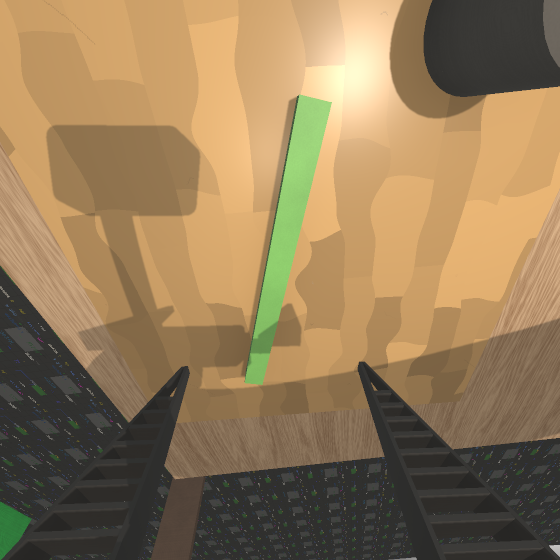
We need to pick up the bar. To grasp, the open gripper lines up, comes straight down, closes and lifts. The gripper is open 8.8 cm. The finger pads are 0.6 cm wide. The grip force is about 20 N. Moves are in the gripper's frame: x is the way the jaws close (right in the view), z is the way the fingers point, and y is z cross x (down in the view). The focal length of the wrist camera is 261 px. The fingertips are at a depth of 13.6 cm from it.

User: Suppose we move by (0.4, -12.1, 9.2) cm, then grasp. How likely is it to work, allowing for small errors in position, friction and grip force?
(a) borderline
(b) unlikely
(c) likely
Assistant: a

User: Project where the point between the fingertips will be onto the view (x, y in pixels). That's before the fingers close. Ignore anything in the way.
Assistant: (276, 97)

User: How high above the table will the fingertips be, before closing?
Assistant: 0.7 cm

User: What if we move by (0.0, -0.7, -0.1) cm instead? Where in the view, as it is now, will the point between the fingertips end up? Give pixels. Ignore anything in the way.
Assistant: (274, 359)

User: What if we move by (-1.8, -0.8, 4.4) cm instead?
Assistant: (245, 304)

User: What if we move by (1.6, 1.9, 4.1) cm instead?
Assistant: (297, 336)
